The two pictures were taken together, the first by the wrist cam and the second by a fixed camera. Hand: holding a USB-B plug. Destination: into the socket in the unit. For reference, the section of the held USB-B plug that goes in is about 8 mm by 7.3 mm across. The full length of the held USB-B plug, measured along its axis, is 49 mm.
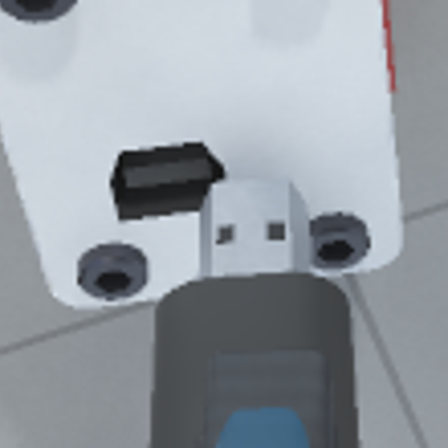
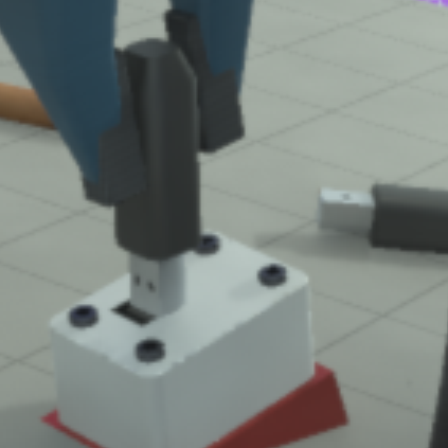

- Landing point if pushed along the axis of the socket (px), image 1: (250, 177)
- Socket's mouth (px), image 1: (168, 181)
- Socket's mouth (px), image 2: (141, 309)
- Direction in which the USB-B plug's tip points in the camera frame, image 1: [-0.05, -0.64, 0.76]

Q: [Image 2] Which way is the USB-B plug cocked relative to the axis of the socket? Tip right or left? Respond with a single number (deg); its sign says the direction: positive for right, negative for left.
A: -3

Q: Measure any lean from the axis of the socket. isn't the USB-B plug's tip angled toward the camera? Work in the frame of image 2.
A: yes
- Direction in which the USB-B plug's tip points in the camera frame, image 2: [0.03, 0.96, 0.27]
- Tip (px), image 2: (160, 306)
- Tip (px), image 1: (254, 213)
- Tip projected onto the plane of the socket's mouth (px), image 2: (162, 322)
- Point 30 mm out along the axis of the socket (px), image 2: (128, 164)
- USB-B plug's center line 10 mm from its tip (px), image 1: (255, 312)

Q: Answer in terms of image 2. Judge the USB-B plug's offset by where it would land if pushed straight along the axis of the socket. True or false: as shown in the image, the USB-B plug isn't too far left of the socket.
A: True
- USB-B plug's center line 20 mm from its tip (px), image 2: (157, 202)

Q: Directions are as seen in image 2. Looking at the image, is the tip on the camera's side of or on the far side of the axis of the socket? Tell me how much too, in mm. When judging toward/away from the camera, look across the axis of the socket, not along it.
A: 5.2 mm to the camera's side

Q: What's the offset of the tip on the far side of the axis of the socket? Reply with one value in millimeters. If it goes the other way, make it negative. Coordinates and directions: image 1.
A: 0.3
